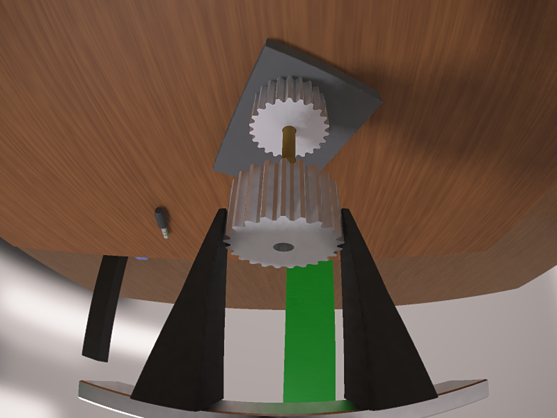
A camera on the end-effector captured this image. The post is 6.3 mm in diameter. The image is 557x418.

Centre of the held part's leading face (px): (284, 195)
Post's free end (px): (288, 162)
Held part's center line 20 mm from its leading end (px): (283, 244)
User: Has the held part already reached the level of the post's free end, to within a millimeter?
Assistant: No
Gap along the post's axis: 24 mm
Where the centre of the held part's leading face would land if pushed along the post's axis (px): (285, 150)
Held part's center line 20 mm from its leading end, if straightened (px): (283, 244)
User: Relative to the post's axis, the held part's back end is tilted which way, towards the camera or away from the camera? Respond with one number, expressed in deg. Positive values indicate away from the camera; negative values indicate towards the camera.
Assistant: 0
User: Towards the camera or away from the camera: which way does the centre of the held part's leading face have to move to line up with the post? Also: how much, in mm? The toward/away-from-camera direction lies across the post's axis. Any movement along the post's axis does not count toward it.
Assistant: Away, 7 mm
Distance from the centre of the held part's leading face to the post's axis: 8 mm
